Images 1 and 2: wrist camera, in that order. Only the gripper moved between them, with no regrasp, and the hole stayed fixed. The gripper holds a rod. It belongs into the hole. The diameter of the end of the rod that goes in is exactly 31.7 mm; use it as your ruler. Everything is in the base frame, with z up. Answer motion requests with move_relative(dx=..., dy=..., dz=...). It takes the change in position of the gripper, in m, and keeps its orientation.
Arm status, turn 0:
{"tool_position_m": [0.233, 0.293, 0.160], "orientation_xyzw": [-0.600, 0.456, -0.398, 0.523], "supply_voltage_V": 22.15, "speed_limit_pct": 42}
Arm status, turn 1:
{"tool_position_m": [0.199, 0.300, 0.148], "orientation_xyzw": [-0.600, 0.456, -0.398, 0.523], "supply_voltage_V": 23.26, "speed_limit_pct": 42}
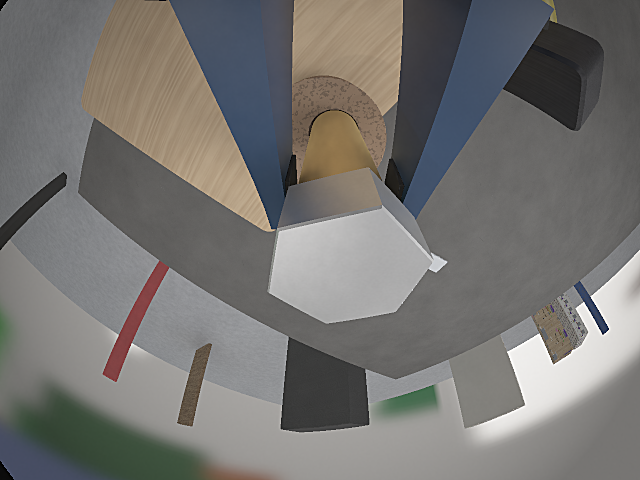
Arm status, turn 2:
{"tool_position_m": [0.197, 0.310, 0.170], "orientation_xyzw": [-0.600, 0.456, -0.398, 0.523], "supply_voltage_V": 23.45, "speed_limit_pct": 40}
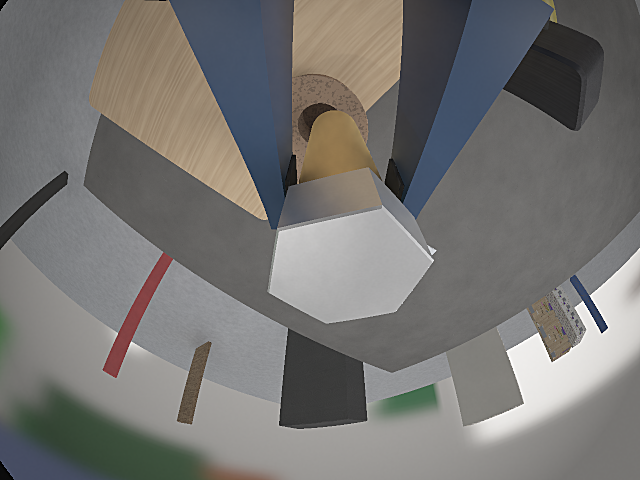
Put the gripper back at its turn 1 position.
move_relative(dx=0.002, dy=-0.010, dz=-0.022)

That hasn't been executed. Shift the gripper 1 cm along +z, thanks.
move_relative(dx=0.000, dy=0.000, dz=0.010)
